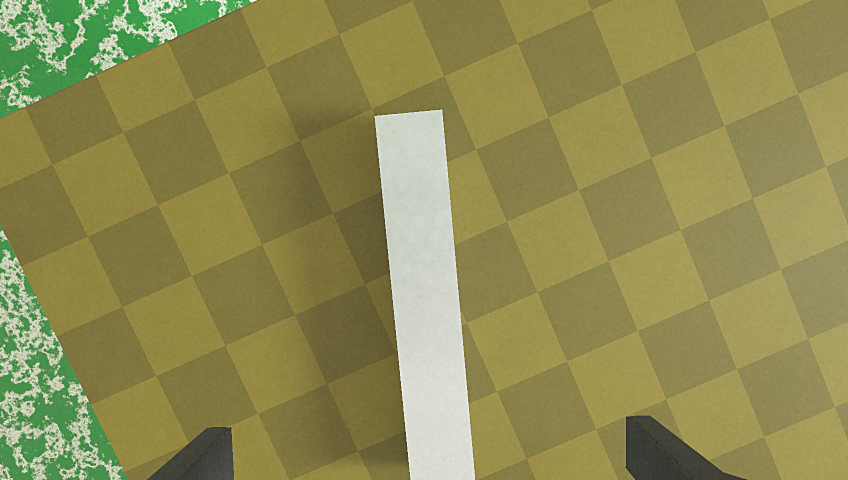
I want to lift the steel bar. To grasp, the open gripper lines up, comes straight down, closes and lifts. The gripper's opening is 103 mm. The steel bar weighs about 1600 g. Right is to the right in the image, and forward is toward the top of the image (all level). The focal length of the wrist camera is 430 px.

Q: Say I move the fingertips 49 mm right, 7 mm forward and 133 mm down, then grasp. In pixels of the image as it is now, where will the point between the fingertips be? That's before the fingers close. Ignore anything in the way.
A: (511, 309)

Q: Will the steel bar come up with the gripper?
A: No

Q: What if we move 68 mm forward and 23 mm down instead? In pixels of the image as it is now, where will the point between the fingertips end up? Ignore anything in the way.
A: (428, 192)

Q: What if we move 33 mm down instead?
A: (427, 394)

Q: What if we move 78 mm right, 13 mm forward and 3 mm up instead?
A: (734, 404)

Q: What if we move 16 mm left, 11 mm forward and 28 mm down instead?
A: (379, 367)

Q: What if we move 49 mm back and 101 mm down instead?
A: (426, 433)
